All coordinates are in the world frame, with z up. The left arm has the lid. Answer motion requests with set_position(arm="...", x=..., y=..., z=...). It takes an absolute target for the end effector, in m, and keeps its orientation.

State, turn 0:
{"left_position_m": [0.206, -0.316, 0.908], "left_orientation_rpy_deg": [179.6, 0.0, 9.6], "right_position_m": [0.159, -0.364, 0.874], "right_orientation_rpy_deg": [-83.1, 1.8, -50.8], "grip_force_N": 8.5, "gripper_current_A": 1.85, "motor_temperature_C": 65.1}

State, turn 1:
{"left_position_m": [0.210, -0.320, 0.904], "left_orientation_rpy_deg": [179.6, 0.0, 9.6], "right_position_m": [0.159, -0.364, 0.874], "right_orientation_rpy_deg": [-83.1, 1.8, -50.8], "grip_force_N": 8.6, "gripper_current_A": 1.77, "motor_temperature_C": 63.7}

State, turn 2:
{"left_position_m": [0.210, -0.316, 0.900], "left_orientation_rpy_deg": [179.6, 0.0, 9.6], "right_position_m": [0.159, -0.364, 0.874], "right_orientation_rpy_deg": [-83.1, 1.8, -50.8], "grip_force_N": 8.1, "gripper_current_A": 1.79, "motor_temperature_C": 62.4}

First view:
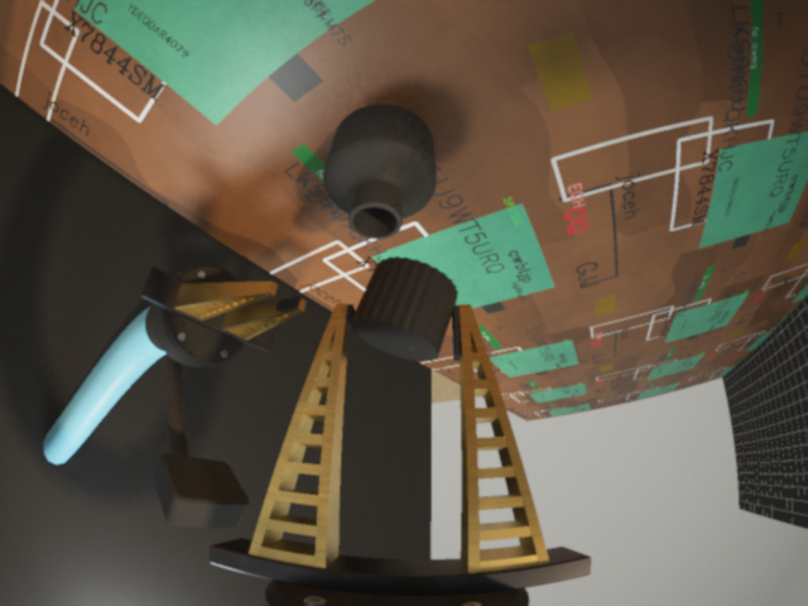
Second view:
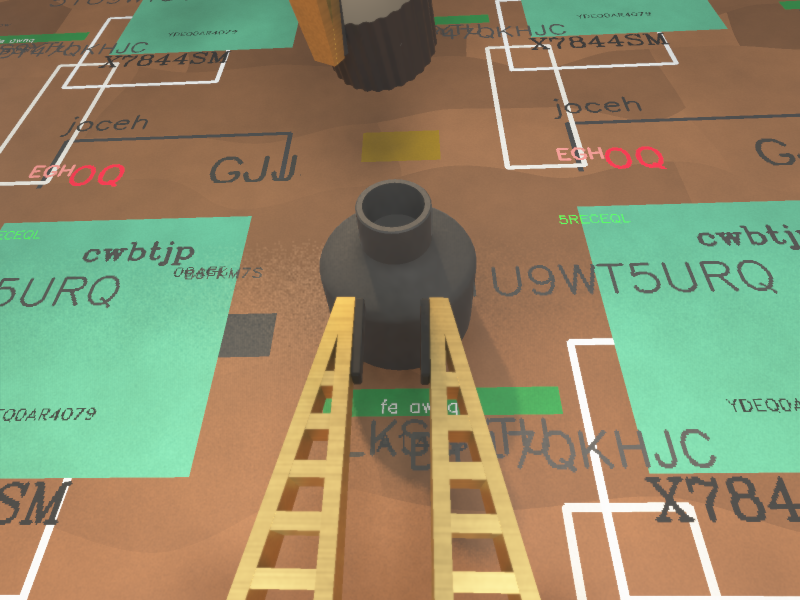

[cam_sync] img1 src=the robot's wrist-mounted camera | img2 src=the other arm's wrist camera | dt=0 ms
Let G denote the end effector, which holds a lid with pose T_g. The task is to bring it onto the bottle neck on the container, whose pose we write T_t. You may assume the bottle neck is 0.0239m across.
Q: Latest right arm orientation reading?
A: [-83.1, 1.8, -50.8]
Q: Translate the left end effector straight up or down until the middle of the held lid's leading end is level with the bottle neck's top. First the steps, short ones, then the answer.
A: Now at [0.210, -0.316, 0.900]
Move by [0.000, 0.000, -0.038]
x: 0.210 + 0.000 = 0.210
y: -0.316 + 0.000 = -0.316
z: 0.900 - 0.038 = 0.862
So: set_position(arm="left", x=0.210, y=-0.316, z=0.862)
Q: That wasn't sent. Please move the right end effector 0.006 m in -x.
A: set_position(arm="right", x=0.153, y=-0.364, z=0.874)
